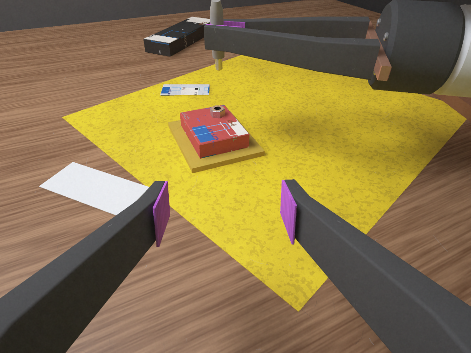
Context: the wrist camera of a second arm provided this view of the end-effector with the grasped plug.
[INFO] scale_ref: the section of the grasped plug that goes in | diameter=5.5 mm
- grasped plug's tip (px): [219, 69]
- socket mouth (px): [217, 108]
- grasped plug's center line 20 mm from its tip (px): [218, 45]
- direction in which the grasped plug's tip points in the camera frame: [0.01, 0.67, 0.74]
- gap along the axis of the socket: 36.1 mm
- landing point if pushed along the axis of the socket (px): [219, 110]
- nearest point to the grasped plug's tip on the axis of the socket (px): [216, 67]

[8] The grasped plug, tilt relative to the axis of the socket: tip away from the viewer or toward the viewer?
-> away

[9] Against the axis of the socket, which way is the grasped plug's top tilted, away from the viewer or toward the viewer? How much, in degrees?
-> 8 degrees toward
